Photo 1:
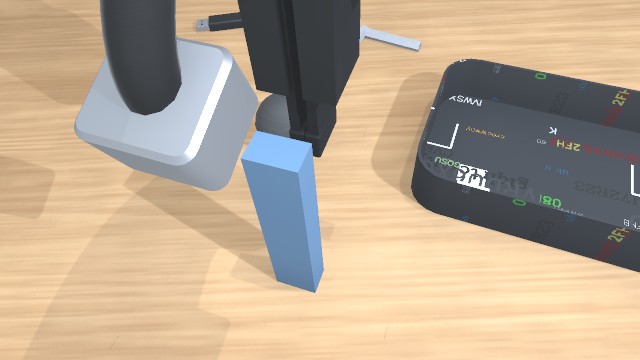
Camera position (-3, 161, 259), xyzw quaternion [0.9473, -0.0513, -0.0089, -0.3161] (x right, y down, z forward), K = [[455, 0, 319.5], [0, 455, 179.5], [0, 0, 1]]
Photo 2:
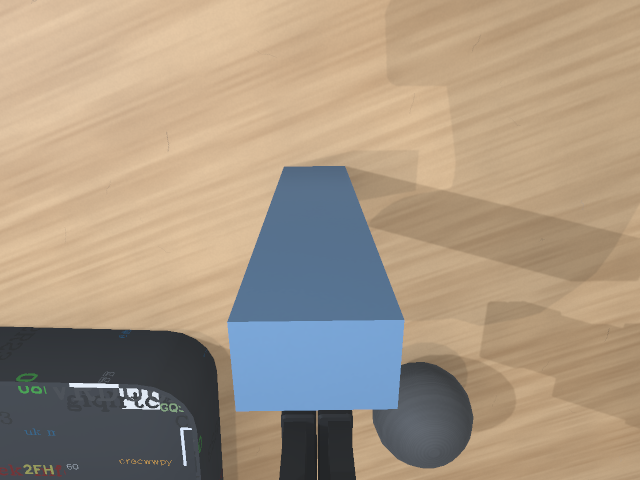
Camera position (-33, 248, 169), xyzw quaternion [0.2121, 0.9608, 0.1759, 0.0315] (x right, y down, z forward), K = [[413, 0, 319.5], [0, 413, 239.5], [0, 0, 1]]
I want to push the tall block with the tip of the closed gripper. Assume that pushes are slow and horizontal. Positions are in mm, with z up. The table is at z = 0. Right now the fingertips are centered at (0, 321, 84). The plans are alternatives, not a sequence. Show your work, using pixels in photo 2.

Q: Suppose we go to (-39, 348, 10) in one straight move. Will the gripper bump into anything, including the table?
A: Path of the gripper's tip: (316, 413) to (424, 301)
Height above the table: 84 mm to 10 mm
Nothing is in the way.
Answer: No.

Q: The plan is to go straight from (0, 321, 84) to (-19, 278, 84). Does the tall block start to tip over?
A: Center of mass: (315, 233)
Path: (316, 413) to (315, 247)
The push is 84 mm up, and the edge of the base is 8 mm past the center of mass.
Tipping takes table friction over about 0.1, and most tables have more.
Answer: Yes.
